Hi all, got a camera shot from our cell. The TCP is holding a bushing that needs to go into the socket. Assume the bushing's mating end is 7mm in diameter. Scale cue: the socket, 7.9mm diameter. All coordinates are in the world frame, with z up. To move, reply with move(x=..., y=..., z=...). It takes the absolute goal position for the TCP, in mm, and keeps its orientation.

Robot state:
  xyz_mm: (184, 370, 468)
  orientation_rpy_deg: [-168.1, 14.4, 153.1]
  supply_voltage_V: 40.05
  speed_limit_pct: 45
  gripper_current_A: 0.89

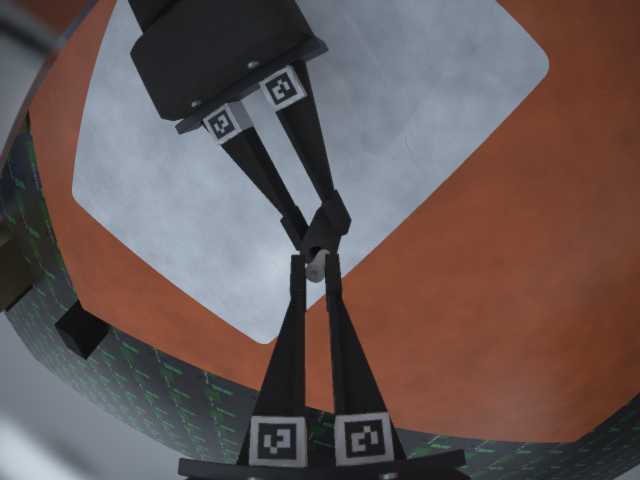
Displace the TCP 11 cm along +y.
move(x=184, y=480, z=468)
